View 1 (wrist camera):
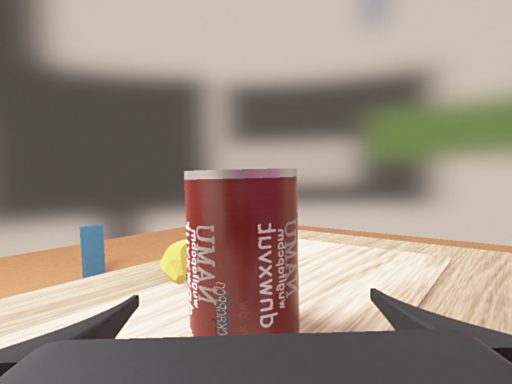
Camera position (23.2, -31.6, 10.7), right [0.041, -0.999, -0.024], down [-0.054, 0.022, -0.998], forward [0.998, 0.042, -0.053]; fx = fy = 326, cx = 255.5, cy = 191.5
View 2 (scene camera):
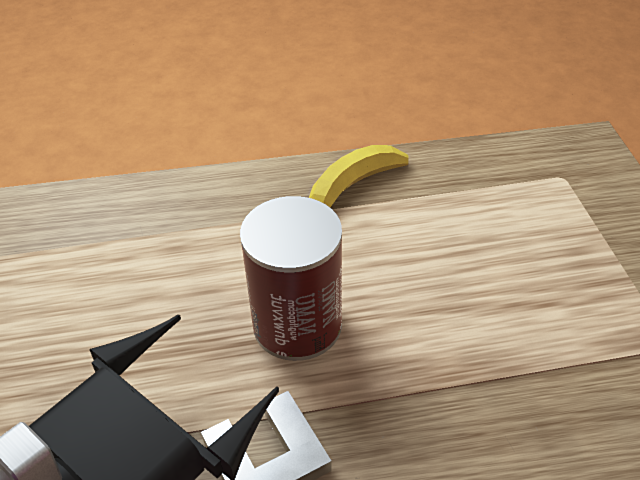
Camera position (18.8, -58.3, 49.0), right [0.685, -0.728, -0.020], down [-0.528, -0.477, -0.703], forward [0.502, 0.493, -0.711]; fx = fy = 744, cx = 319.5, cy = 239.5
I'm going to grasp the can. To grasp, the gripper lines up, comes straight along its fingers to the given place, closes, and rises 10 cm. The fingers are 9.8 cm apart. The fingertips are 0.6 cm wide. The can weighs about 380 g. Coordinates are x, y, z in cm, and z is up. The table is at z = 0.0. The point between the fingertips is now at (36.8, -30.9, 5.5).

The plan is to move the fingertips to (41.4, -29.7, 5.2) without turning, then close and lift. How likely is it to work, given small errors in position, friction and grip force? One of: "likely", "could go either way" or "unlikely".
unlikely
